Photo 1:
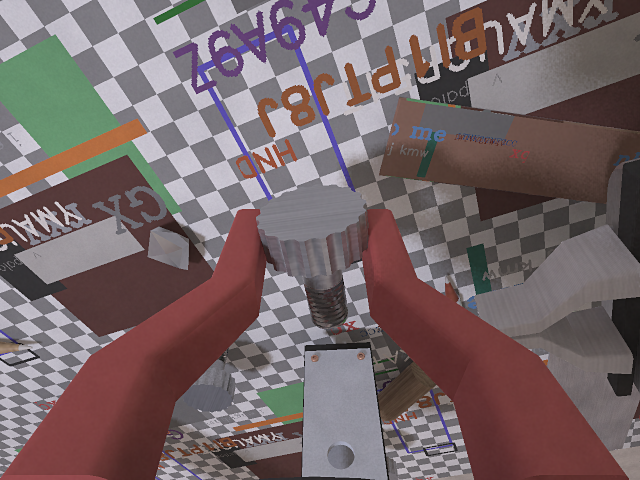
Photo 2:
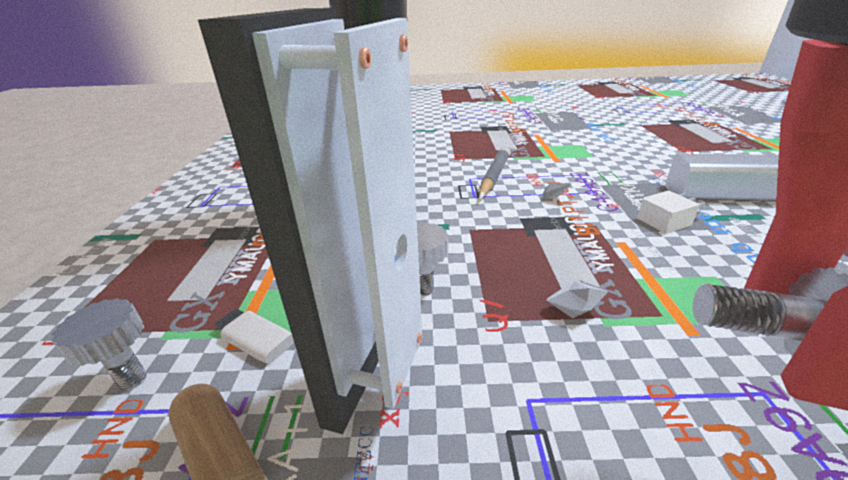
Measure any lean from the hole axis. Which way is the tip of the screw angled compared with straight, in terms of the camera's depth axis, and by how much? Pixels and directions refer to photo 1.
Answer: Toward the camera, 3°
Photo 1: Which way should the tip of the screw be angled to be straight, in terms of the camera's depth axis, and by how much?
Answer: Away from the camera, 3°
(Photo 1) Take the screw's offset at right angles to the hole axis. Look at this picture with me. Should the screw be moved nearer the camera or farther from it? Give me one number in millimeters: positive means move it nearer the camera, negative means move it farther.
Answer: +2 mm
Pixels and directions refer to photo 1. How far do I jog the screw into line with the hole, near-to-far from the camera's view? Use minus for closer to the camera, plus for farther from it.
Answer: -2 mm
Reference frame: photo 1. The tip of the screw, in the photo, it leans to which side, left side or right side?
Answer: right
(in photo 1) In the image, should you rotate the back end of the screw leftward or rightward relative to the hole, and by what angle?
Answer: Rightward, 4°
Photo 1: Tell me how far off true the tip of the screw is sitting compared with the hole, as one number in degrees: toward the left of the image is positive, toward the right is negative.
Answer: -4°
